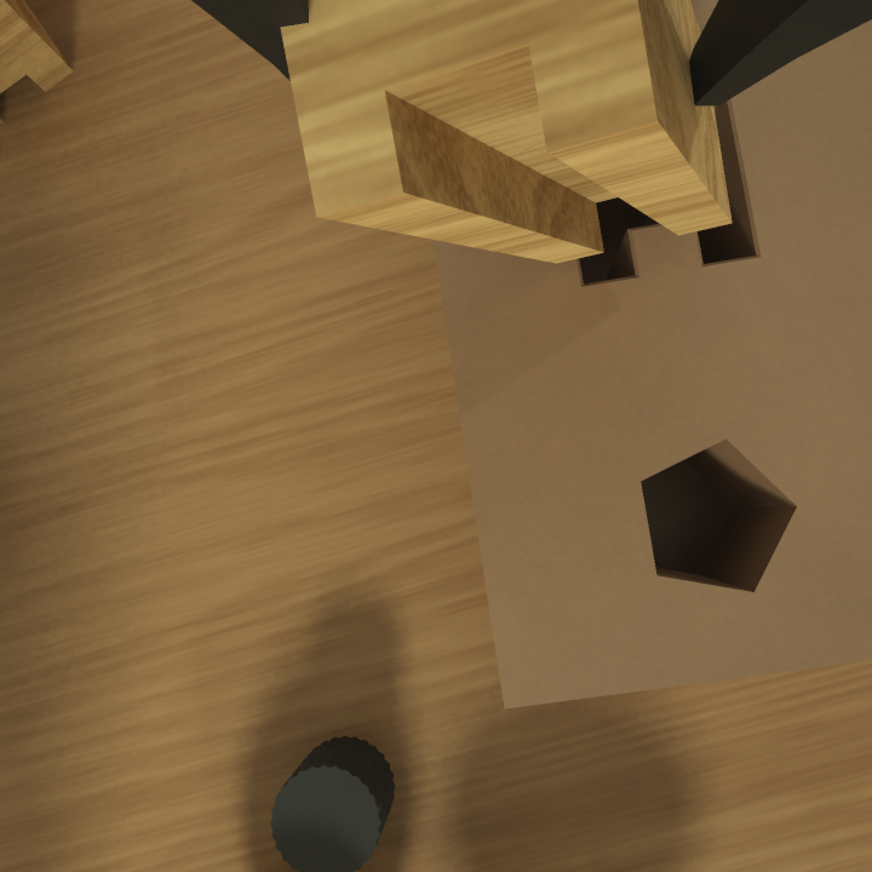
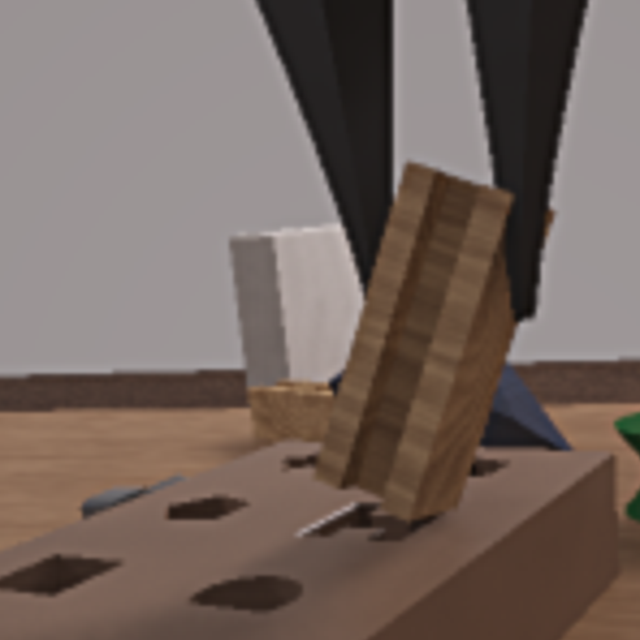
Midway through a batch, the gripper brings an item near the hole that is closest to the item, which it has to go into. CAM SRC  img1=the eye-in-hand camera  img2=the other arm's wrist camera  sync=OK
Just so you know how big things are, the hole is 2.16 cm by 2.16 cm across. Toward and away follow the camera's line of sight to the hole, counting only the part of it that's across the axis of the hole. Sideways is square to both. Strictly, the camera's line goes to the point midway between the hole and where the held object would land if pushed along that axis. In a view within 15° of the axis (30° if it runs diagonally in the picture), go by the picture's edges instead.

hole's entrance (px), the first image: (655, 186)
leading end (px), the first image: (626, 156)
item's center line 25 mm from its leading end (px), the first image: (578, 113)
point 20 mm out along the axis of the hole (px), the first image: (688, 114)
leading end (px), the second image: (387, 493)
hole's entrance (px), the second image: (376, 520)
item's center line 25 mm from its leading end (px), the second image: (425, 370)
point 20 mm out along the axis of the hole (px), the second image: (366, 421)
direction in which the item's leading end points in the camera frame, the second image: [-0.30, 0.92, 0.24]
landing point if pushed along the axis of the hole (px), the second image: (390, 525)
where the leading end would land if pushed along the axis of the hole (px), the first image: (619, 176)
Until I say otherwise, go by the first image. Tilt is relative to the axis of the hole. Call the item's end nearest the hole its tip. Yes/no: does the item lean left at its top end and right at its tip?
yes
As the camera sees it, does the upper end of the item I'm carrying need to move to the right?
Yes
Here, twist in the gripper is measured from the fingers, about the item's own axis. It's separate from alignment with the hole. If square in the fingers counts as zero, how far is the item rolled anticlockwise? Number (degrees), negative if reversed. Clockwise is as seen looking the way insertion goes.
11
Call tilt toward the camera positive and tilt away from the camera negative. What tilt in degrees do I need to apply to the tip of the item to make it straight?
+19°
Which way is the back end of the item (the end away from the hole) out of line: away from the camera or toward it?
Toward it
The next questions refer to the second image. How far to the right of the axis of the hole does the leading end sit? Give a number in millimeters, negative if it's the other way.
3
